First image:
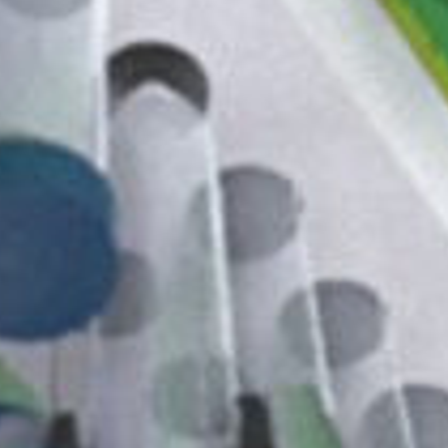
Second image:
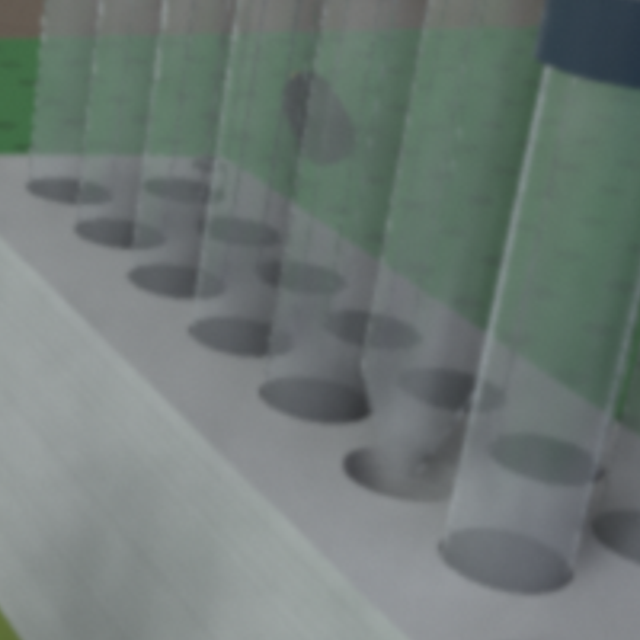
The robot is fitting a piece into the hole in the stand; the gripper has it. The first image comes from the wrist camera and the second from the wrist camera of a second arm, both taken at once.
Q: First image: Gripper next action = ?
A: It's lined up and straight, so guide it straight in.
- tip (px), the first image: [152, 94]
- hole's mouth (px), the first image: [150, 94]
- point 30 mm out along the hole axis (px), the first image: [155, 268]
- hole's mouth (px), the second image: [403, 473]
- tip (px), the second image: [401, 471]
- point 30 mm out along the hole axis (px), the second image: [464, 170]
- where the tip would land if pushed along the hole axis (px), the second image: [401, 473]
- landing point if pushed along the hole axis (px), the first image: [152, 94]
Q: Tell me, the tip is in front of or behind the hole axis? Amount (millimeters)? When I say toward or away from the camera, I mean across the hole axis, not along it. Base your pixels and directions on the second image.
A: 0.0 mm
